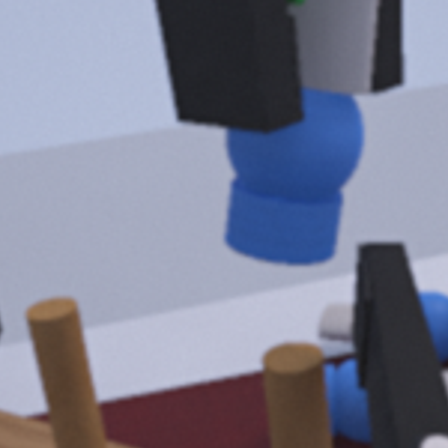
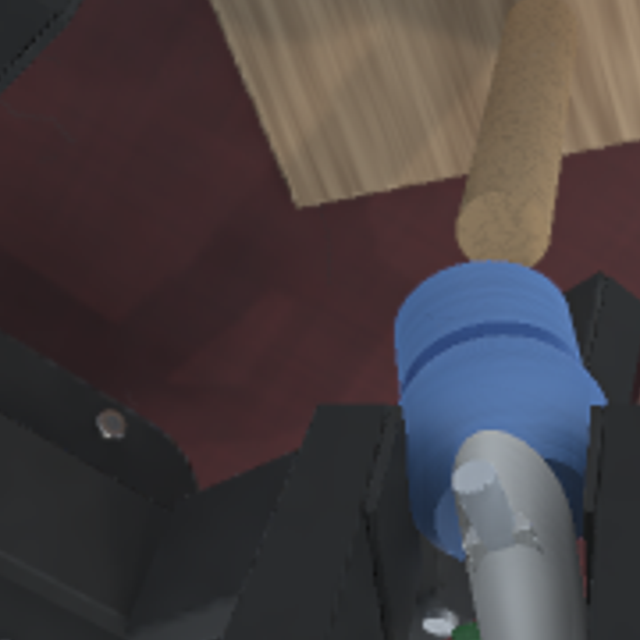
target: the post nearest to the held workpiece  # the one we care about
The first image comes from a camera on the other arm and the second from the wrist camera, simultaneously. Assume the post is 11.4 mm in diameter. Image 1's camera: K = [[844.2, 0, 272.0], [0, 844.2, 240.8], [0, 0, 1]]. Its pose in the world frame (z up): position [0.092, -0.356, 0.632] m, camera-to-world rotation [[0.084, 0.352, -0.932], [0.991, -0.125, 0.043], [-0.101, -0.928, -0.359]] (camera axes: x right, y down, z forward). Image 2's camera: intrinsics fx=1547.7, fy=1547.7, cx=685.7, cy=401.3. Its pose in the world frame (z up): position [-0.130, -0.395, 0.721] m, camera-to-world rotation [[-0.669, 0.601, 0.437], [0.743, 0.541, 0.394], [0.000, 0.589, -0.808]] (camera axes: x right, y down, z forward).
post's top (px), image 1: (292, 356)
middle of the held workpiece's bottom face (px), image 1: (279, 247)
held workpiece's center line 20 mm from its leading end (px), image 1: (295, 133)
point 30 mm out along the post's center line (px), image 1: (276, 201)
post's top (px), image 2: (502, 233)
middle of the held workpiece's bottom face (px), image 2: (483, 329)
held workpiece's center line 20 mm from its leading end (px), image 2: (505, 454)
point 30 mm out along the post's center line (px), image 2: (475, 374)
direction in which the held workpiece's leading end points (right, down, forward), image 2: [-0.21, -0.67, 0.72]
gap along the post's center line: 21.6 mm
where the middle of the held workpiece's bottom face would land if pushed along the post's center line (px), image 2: (501, 231)
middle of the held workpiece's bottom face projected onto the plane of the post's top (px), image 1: (291, 356)

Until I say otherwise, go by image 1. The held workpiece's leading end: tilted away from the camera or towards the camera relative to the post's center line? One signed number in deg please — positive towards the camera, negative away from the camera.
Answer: 4

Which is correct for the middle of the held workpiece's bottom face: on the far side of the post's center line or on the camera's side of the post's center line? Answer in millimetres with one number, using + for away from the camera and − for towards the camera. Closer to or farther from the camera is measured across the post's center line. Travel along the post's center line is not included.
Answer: 0.1

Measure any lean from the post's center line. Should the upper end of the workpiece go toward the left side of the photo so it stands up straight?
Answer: Yes

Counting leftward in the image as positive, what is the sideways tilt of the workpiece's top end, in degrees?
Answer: -13°

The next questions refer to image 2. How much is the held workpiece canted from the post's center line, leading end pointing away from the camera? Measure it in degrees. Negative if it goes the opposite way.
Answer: -4

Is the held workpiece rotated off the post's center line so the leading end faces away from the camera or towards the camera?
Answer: towards
